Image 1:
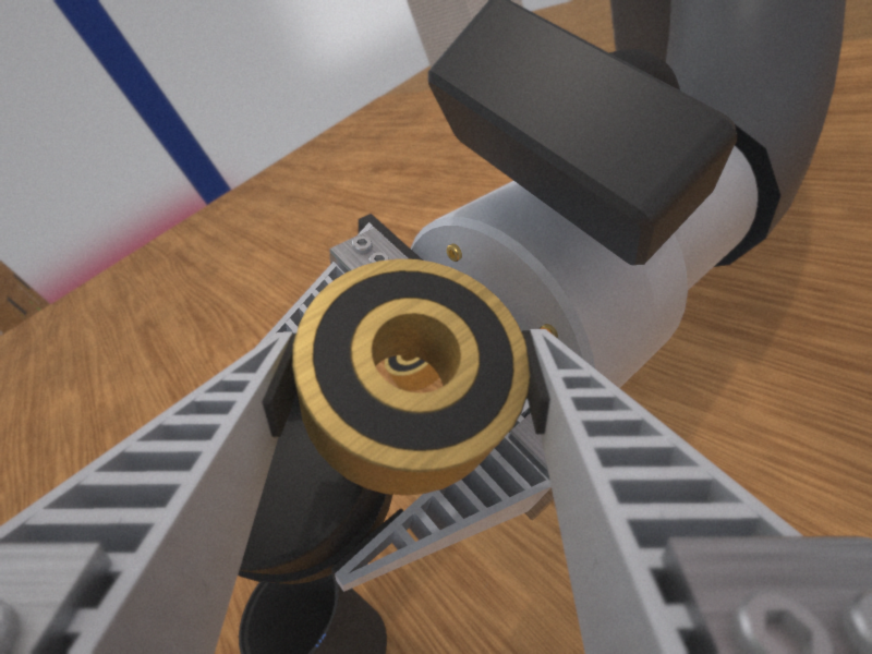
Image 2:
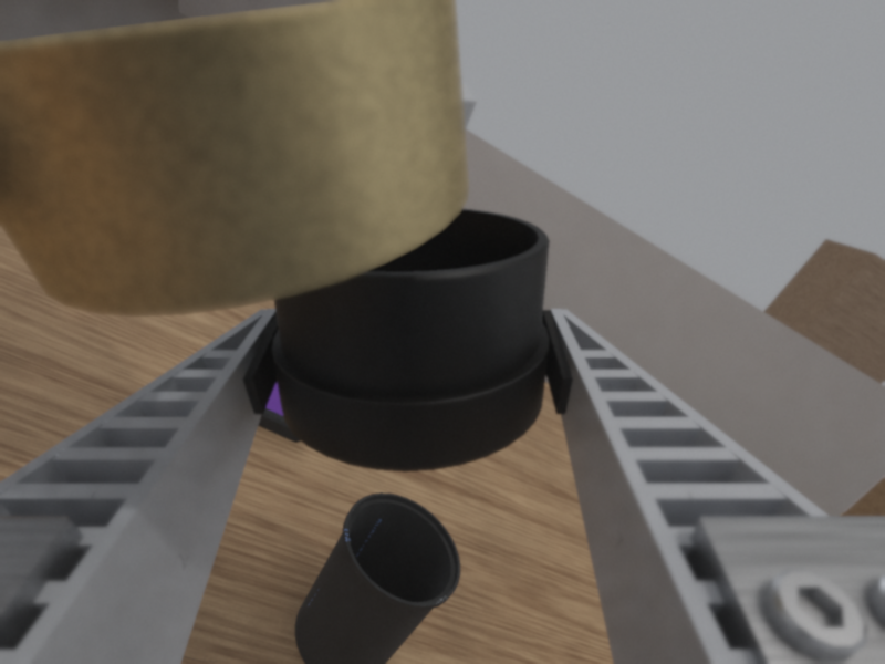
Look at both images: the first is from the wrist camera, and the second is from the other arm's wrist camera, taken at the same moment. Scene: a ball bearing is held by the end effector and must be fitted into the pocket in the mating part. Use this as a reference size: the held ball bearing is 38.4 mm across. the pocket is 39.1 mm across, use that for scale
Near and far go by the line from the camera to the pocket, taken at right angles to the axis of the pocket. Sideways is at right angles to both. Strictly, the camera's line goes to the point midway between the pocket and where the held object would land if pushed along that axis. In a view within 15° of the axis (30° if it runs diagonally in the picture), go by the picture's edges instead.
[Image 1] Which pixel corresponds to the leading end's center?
[405, 389]
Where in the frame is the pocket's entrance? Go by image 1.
[267, 449]
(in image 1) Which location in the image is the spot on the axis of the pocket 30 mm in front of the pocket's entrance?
[198, 392]
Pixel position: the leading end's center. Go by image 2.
[270, 207]
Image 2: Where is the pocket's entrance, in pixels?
[409, 232]
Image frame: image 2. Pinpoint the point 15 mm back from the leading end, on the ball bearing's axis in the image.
[213, 24]
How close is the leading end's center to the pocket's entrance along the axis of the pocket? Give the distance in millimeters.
8.8 mm
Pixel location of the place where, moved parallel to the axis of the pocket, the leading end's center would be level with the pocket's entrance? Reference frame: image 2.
[283, 292]
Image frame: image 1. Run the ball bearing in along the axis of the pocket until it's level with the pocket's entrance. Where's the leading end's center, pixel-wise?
[408, 405]
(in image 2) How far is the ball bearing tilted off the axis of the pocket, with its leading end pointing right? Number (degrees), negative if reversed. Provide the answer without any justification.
7
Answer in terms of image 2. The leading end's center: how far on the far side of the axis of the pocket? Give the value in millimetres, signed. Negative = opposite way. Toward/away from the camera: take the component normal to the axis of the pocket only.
-23.8
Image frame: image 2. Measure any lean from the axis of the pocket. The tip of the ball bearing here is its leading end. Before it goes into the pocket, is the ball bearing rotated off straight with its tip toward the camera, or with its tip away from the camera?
It's rotated with its tip away from the camera.
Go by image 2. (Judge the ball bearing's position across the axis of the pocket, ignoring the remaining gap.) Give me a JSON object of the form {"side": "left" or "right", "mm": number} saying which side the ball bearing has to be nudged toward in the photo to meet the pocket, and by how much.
{"side": "right", "mm": 16.0}
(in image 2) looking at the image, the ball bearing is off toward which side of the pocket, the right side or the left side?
the left side
